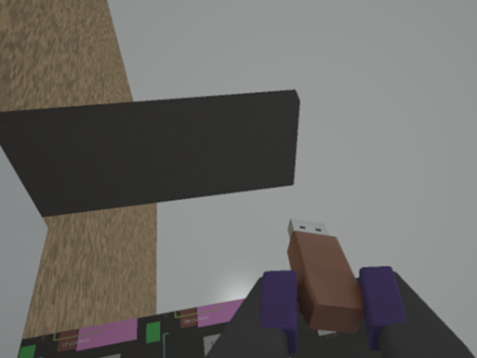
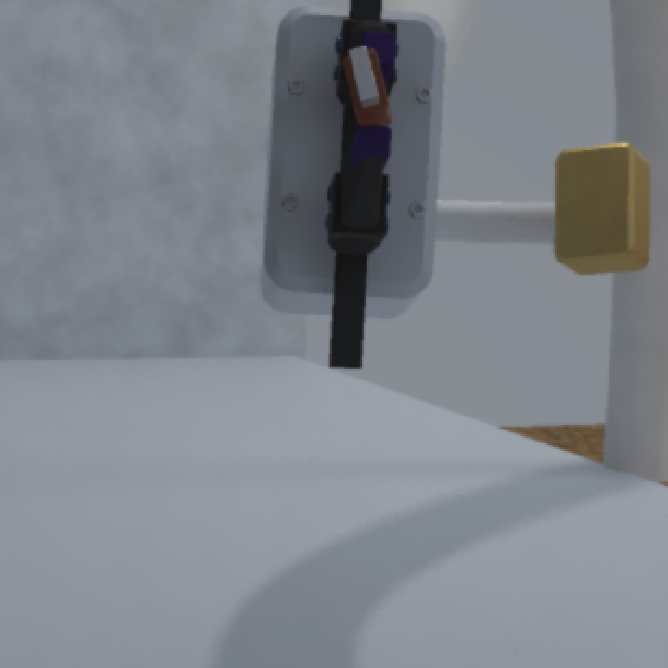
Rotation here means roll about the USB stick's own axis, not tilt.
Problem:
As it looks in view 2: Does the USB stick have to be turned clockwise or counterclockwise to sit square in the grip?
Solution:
Clockwise
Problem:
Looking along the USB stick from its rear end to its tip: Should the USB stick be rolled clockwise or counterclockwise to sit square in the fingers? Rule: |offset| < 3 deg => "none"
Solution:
Counterclockwise
